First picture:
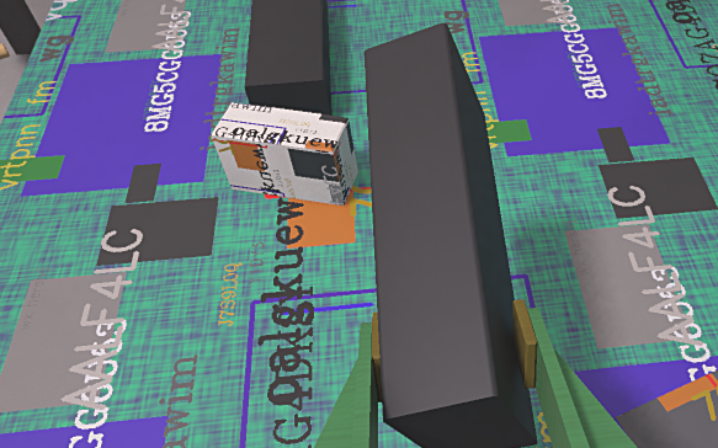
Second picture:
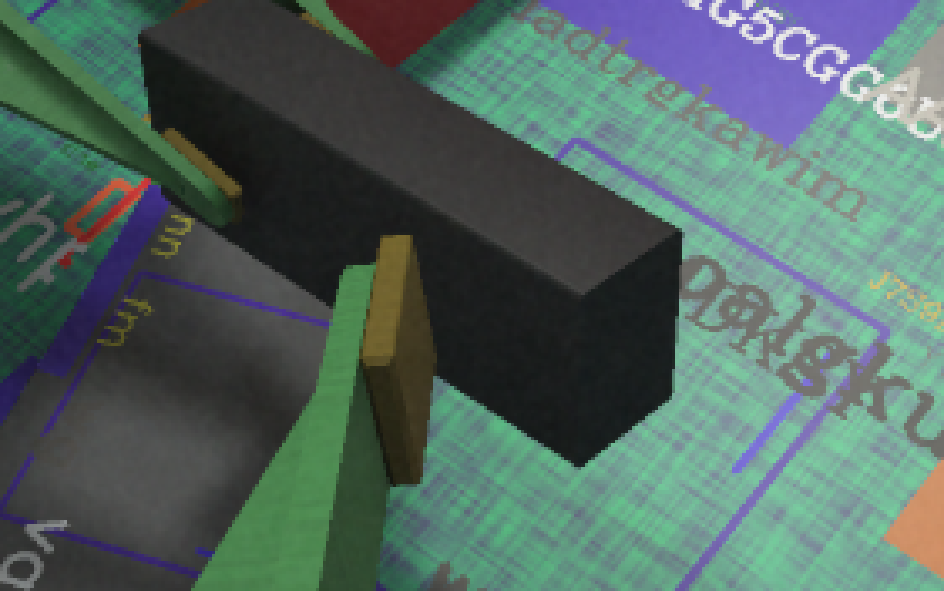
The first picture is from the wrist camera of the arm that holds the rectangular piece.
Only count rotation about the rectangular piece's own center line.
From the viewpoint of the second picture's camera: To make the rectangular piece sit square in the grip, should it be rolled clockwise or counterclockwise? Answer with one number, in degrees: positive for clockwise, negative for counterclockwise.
-19
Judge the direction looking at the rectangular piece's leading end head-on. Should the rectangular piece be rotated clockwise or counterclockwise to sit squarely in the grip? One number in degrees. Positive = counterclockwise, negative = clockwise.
19
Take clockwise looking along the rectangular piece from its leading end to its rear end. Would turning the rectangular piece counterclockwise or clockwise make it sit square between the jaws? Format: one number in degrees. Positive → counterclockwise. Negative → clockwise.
19
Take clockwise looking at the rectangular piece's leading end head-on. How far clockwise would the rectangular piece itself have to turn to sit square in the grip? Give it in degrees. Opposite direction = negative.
-19
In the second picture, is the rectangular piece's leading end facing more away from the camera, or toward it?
Toward
